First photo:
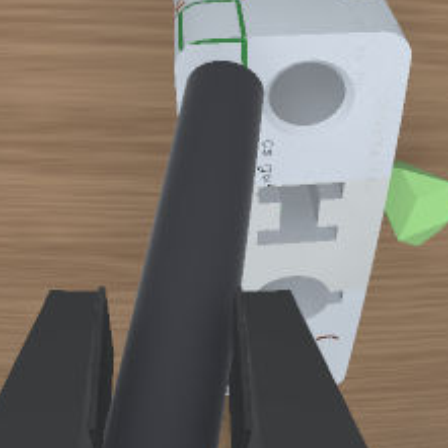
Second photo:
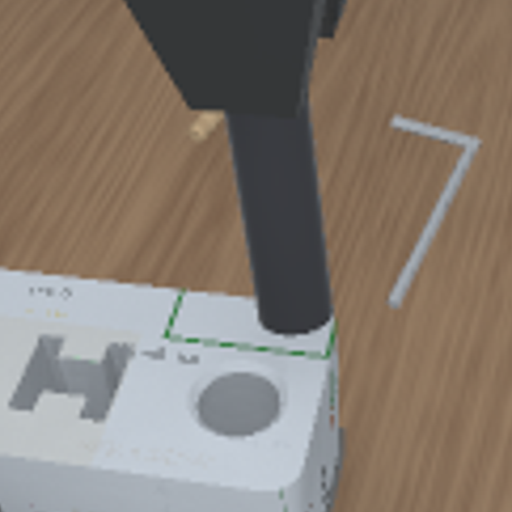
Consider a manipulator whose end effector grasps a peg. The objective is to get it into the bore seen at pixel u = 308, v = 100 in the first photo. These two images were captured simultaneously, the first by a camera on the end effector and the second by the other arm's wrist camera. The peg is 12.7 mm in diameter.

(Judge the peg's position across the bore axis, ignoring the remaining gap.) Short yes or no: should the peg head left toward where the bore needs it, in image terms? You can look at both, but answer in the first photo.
No

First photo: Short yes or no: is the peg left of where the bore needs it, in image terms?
Yes

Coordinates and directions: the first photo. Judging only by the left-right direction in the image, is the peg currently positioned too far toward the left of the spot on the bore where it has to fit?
Yes

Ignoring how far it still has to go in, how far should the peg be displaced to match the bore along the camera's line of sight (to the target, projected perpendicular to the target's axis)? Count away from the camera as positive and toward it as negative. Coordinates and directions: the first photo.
+9.5 mm

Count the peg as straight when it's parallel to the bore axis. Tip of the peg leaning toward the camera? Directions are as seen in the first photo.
Yes

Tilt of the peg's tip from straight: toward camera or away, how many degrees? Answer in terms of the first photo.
Toward, 5°

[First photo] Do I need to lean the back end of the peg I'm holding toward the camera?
Yes.

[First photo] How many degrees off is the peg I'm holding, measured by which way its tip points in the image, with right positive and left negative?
11°
